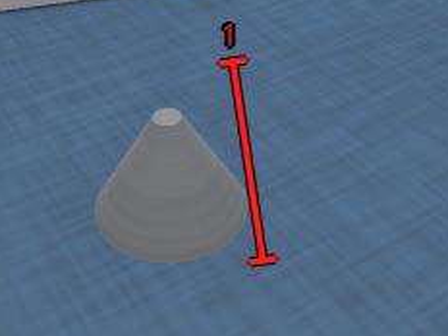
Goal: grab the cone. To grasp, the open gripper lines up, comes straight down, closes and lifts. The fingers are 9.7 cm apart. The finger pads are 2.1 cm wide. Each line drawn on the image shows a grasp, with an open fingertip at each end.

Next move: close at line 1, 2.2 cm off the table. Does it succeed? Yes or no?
No
